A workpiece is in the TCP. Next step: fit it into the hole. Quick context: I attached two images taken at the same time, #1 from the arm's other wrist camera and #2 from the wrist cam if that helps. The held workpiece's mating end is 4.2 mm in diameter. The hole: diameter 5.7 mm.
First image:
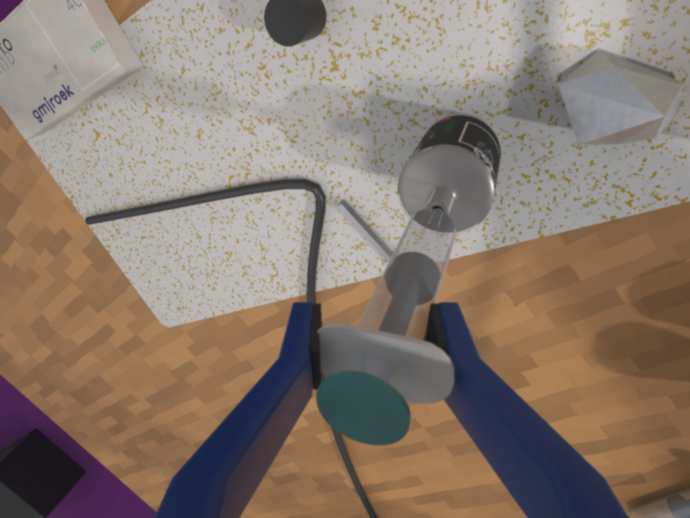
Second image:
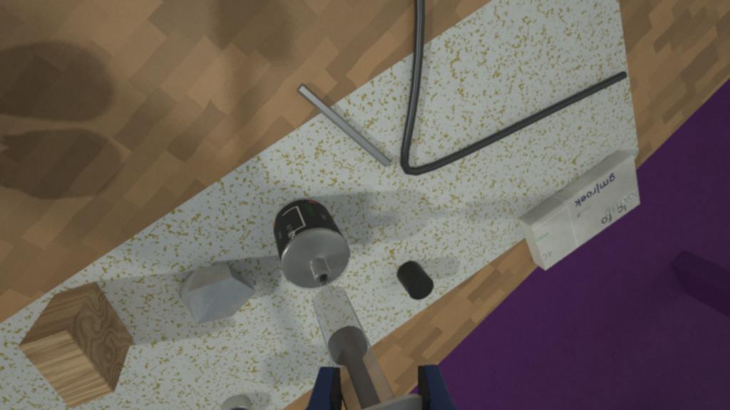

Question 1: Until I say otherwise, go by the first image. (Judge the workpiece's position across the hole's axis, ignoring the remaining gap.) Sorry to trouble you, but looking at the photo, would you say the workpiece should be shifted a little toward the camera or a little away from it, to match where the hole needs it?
away
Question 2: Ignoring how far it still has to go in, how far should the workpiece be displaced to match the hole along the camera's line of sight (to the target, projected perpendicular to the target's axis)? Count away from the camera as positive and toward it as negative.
+1.5 mm
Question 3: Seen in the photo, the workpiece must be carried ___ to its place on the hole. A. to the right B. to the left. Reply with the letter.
B
